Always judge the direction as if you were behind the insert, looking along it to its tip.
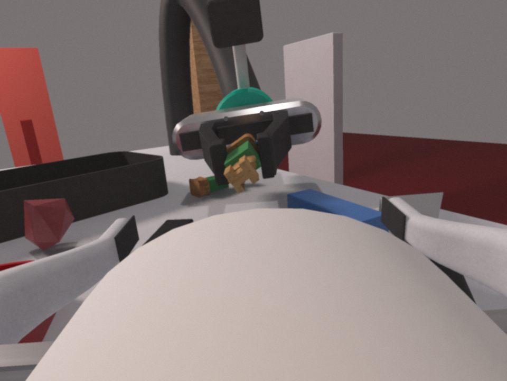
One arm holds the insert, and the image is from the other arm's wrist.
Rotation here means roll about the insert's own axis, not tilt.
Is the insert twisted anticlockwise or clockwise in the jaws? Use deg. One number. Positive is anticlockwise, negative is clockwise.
-26
